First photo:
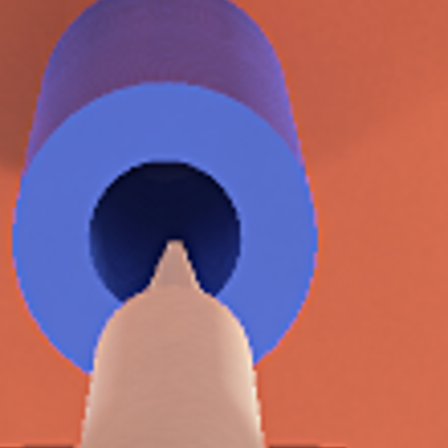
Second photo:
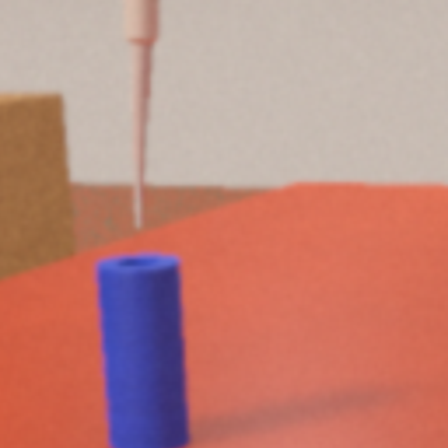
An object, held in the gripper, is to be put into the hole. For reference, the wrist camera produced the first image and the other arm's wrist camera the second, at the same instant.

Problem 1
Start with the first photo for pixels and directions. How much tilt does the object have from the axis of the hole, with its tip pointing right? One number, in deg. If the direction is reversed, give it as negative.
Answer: 0
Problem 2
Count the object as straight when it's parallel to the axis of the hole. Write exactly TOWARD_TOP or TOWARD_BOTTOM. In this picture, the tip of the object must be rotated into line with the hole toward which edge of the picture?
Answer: TOWARD_TOP
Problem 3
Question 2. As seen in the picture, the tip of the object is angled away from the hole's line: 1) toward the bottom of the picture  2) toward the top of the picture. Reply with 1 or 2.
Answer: 1
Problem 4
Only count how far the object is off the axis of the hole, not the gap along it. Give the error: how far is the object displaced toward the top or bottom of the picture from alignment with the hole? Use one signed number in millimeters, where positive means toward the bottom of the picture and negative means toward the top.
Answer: -1.2 mm
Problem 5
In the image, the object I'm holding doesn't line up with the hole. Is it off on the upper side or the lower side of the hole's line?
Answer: upper
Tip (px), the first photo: [174, 249]
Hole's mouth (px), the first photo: [164, 238]
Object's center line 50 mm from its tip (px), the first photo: [172, 401]
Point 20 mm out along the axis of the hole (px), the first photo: [165, 319]
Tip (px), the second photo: [138, 226]
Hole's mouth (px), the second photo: [138, 262]
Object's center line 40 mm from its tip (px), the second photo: [141, 45]
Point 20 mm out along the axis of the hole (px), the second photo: [132, 175]
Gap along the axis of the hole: 8.5 mm
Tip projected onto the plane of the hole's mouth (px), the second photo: [140, 263]
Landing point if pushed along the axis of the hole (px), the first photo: [174, 218]
